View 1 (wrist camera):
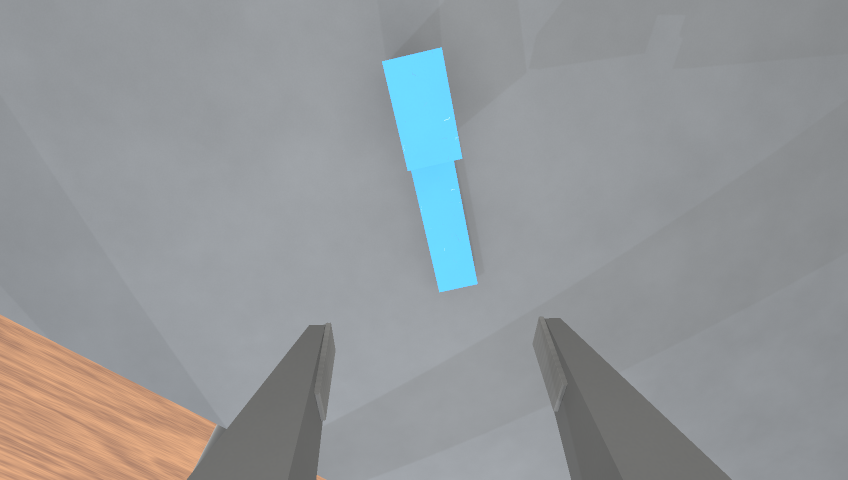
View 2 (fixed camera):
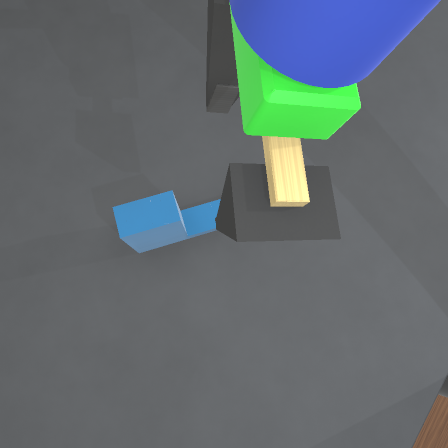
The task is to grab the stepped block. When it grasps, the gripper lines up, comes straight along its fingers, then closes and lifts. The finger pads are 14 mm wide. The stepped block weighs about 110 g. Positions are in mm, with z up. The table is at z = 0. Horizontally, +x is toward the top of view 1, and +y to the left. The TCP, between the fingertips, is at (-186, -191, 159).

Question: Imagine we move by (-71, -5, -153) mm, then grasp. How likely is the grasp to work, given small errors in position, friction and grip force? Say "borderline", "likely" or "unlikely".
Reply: unlikely

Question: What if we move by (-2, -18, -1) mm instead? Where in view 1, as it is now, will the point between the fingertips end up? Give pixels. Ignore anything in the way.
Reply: (486, 336)

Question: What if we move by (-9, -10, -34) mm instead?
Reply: (454, 305)
